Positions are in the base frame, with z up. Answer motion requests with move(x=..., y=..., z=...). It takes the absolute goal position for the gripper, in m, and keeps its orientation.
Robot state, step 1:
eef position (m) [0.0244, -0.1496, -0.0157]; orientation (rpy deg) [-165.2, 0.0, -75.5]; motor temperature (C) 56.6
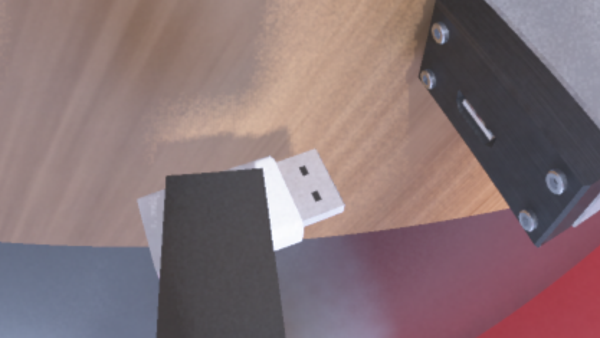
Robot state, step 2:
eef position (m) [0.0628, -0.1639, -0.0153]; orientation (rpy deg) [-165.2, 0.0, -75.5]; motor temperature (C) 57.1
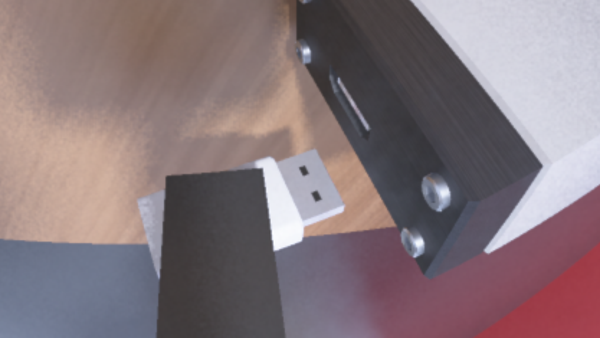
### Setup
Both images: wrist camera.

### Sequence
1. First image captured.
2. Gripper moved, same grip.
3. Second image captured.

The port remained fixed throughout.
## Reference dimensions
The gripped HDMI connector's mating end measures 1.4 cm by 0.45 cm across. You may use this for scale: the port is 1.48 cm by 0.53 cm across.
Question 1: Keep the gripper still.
move(x=0.0628, y=-0.1639, z=-0.0153)

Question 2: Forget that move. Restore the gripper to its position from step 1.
move(x=0.0244, y=-0.1496, z=-0.0157)

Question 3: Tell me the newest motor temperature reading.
57.1 C
